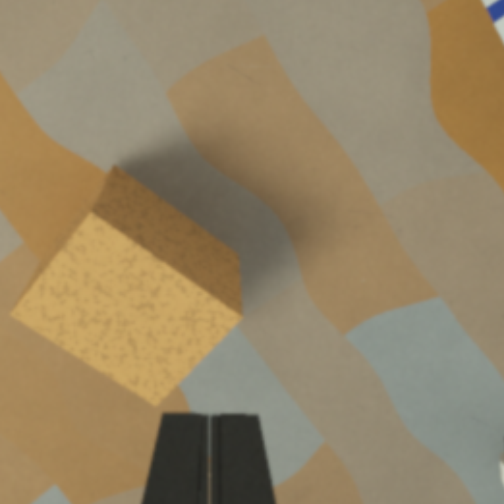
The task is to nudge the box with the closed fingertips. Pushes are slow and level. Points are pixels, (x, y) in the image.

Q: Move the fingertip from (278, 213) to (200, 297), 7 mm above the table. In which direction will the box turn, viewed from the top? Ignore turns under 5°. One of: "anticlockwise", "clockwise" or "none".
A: clockwise
